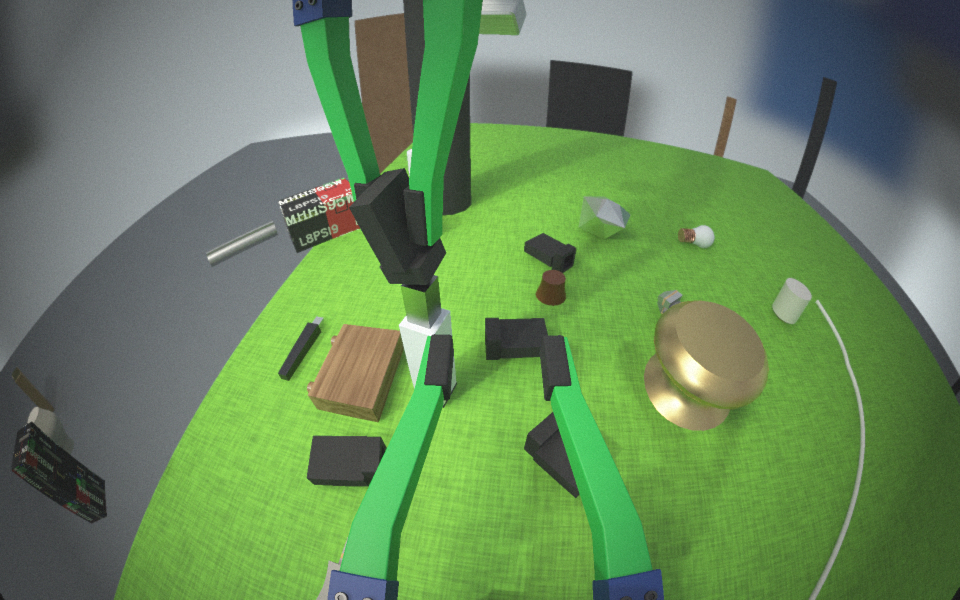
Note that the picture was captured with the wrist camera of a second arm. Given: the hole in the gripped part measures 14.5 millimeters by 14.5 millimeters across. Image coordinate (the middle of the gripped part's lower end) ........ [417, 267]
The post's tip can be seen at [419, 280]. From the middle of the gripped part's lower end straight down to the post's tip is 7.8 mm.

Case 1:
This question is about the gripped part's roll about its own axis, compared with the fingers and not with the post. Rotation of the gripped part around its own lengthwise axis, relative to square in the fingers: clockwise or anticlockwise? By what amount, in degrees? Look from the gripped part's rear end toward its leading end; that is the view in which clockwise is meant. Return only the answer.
anticlockwise, 3.7°
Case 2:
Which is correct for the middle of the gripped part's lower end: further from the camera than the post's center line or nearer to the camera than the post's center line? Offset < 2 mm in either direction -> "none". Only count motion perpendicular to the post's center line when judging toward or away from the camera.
none
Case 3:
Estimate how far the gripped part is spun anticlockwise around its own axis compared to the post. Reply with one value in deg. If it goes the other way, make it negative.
2.7
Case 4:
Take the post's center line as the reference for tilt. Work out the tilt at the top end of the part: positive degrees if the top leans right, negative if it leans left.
-15.8°
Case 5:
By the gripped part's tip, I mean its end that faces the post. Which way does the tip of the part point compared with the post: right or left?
Right
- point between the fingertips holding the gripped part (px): [399, 232]
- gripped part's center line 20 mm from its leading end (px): [400, 233]
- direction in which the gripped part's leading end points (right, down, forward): [0.27, 0.70, 0.66]
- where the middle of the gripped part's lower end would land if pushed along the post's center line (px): [419, 280]
